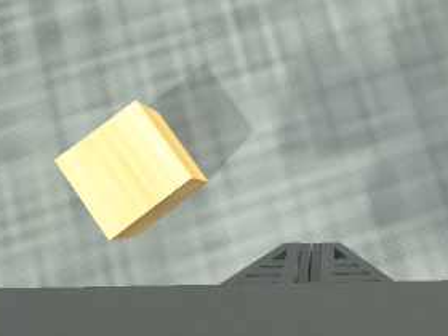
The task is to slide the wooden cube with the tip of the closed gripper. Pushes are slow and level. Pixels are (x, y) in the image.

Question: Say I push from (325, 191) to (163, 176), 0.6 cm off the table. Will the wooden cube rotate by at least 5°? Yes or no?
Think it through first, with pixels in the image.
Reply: In the image, it goes mostly left.
The center of mass is at (136, 171). Projected to the push's height, it's at (141, 172).
The push's line passes through the center of mass.
Pushing left, through the center of mass, slides it with almost no turn.
Answer: No
